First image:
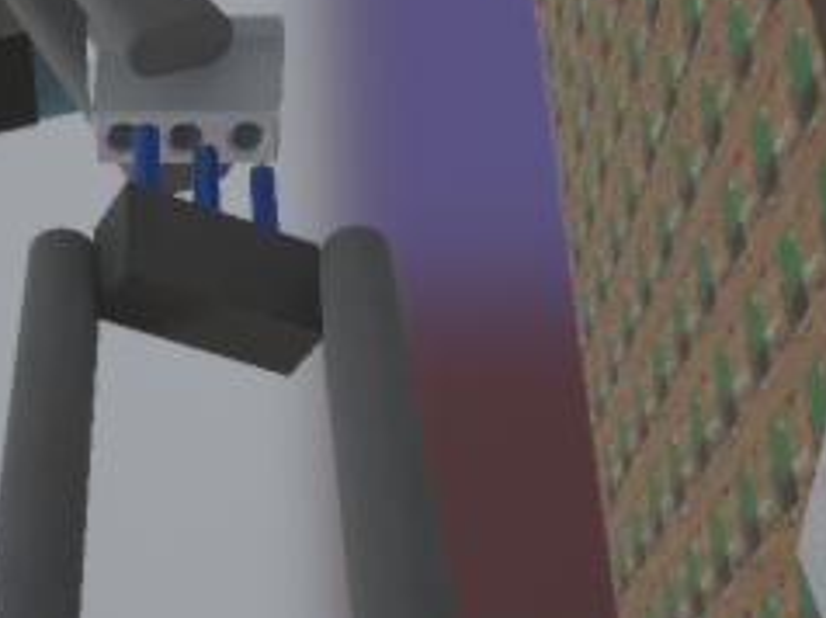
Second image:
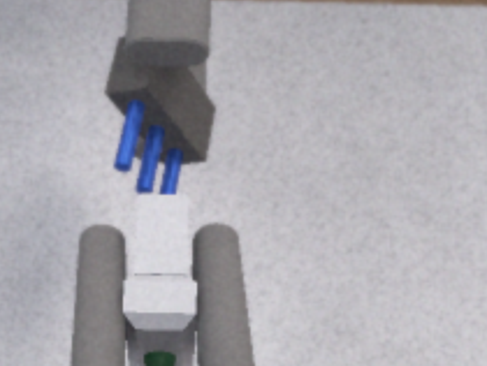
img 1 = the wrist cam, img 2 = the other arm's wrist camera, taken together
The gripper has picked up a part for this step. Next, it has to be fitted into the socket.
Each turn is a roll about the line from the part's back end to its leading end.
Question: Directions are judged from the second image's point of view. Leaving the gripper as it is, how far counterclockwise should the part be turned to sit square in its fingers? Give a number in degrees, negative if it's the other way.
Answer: -27

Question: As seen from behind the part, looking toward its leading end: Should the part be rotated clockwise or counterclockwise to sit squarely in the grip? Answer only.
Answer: counterclockwise

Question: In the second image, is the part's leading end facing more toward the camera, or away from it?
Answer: toward

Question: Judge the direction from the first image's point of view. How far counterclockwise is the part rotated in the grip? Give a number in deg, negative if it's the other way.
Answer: -27

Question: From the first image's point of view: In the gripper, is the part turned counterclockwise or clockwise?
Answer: clockwise
